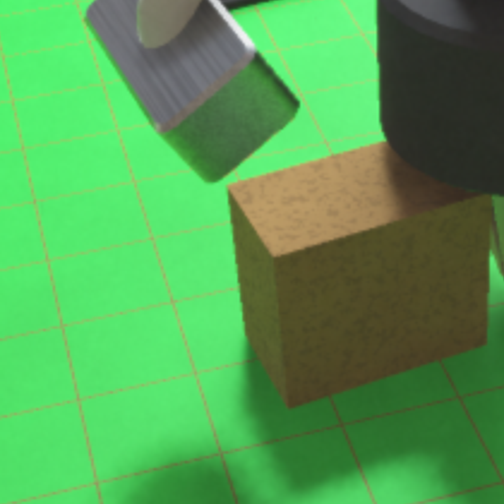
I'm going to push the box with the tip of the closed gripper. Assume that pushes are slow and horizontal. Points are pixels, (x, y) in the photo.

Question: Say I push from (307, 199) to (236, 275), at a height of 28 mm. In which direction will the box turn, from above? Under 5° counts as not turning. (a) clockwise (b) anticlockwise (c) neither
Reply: b
